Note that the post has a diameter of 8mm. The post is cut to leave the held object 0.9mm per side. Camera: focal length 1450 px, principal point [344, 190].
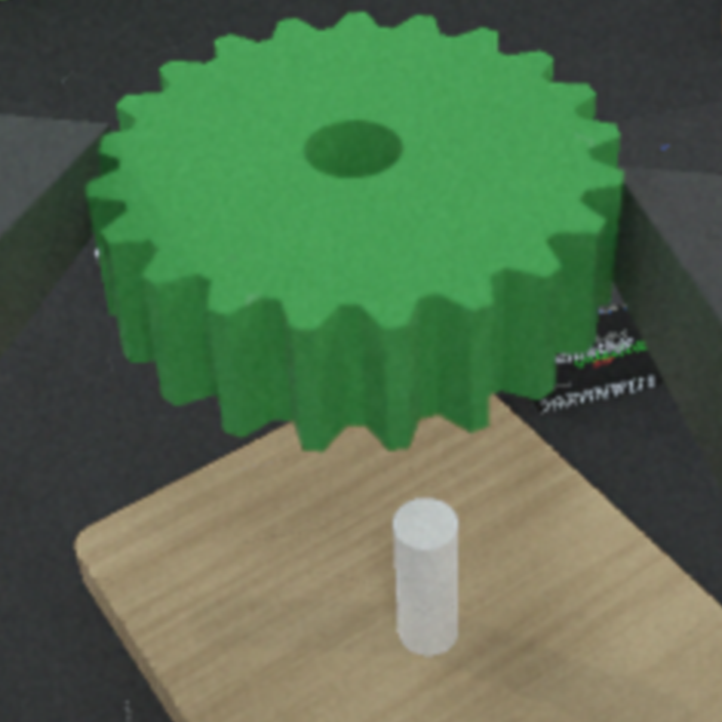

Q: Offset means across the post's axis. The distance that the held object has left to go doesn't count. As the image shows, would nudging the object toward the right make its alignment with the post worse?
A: No
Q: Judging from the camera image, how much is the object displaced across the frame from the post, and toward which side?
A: 6.3 mm toward the left
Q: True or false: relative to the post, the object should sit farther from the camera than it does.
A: True
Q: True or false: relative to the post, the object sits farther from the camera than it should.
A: False
